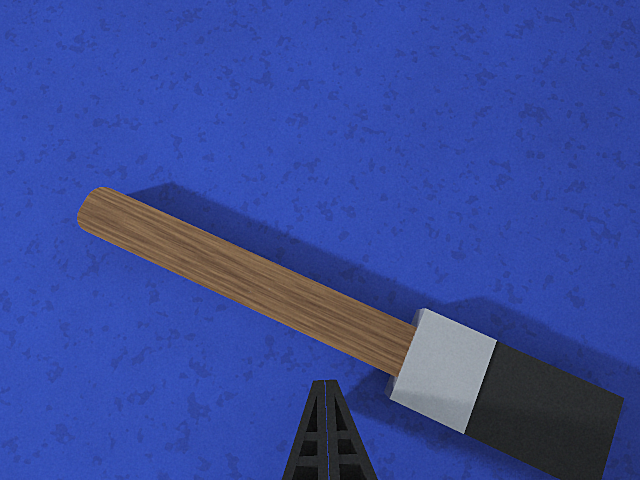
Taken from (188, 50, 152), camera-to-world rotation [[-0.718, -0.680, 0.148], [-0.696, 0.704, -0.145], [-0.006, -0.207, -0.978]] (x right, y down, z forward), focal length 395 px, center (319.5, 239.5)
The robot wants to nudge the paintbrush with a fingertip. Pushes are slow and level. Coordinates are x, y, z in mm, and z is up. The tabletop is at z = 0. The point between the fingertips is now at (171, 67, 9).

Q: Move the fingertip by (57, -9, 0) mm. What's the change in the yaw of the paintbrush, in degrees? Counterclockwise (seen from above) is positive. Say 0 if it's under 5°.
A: -9

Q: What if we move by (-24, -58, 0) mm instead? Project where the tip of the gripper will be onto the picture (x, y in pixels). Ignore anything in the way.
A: (486, 321)

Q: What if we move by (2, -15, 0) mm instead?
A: (351, 359)

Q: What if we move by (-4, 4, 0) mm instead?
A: (325, 415)
